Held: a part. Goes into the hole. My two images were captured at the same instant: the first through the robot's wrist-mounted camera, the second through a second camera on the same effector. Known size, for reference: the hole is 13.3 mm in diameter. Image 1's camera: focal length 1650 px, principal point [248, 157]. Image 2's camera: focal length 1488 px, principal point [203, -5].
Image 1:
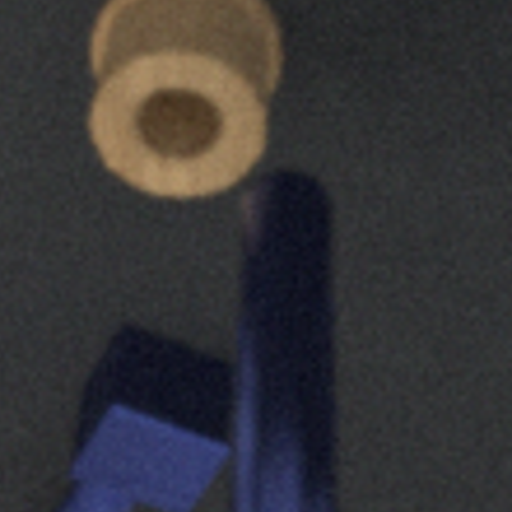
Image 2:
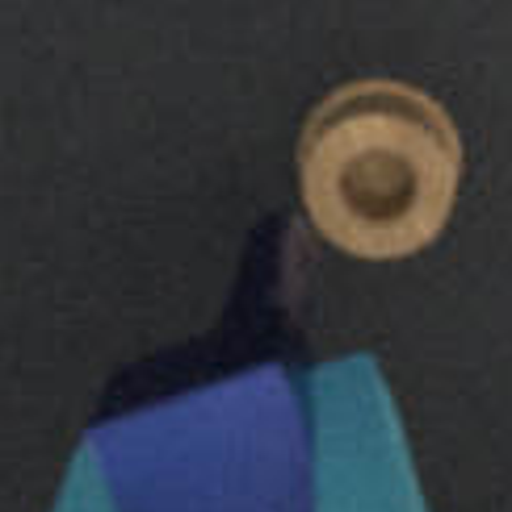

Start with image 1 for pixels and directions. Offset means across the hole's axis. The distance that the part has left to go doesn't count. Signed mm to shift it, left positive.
16.6 mm
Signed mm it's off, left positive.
-16.6 mm
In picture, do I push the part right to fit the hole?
No
